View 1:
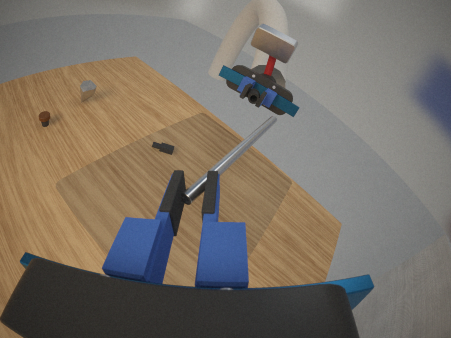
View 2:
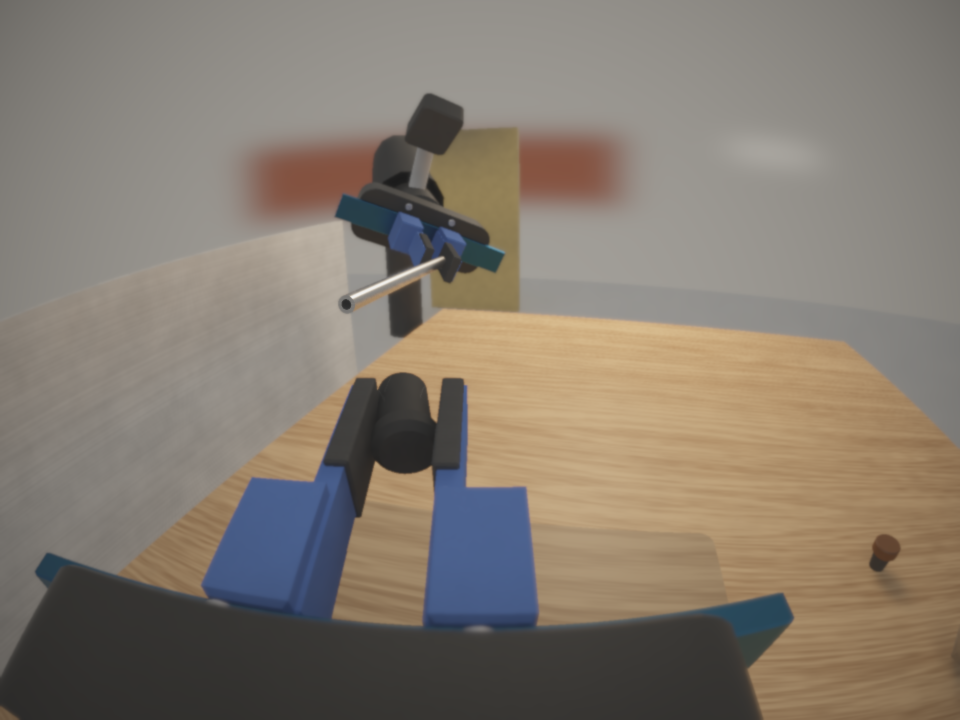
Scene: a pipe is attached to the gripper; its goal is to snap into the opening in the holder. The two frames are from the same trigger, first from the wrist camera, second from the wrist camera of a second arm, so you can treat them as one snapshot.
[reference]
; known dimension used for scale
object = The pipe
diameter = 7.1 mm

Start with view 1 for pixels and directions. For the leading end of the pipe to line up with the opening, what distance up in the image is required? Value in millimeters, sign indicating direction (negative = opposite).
5.1

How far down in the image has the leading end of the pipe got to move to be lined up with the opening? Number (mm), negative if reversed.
-5.1

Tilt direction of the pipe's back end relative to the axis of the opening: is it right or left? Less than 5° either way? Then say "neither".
Left

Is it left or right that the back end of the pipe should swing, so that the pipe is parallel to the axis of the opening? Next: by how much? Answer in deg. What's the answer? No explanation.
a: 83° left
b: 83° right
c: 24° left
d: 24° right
d
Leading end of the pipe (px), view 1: [273, 119]
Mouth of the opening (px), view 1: [253, 98]
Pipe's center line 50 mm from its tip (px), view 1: [251, 139]
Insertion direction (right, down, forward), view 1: [0.10, -0.53, 0.84]
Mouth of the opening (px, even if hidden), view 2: [402, 393]
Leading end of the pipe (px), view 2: [346, 304]
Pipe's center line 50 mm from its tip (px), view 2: [395, 282]
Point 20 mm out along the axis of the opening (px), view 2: [399, 356]
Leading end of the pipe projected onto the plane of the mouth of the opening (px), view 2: [331, 389]
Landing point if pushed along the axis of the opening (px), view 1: [268, 103]

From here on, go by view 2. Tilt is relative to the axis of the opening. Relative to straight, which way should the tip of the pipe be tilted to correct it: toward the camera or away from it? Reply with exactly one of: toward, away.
away

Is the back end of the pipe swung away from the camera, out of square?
Yes
